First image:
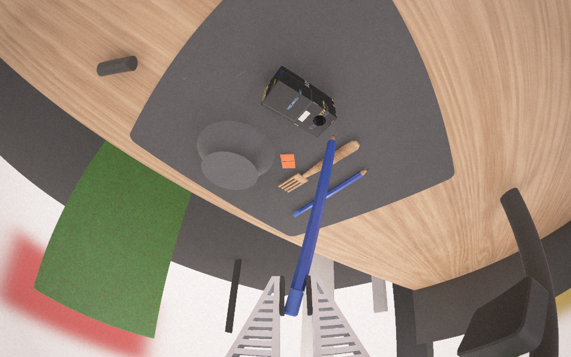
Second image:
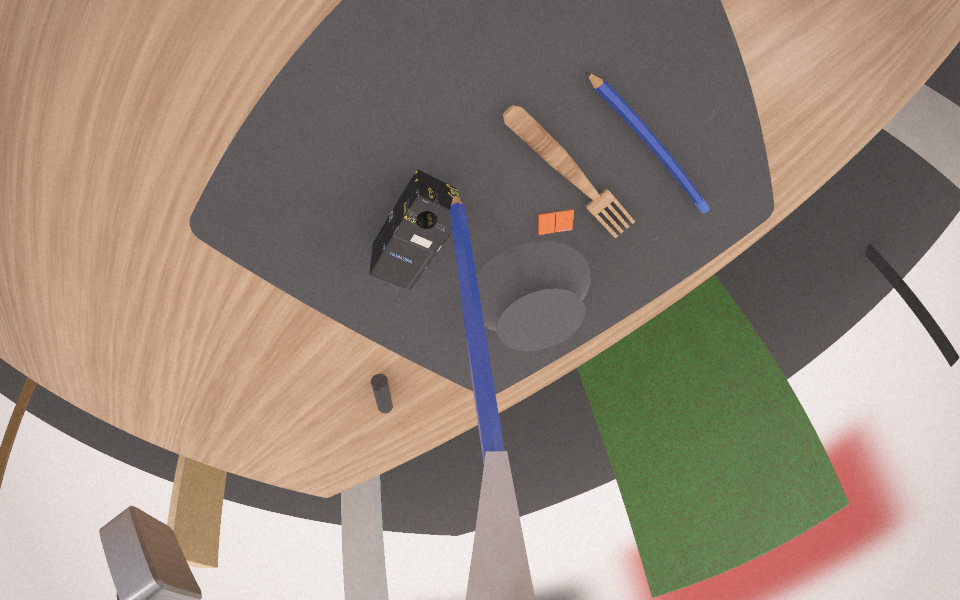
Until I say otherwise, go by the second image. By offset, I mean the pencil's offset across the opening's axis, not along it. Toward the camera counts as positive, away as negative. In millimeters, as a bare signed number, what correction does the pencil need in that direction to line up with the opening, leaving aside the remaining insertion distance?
-12.7
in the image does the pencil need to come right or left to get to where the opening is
left
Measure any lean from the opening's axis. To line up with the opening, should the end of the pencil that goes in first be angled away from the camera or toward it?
away
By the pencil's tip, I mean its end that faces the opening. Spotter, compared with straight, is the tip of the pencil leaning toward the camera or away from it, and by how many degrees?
Toward the camera, 12°
